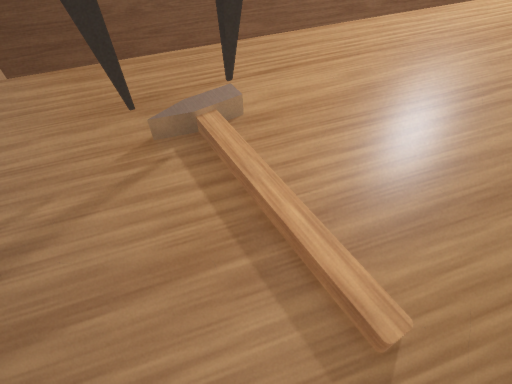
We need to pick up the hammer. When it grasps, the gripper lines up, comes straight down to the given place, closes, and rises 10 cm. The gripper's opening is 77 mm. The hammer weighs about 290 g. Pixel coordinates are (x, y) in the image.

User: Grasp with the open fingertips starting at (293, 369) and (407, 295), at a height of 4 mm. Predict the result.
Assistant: It swings in the fingers, since they grip too far from its center of mass.
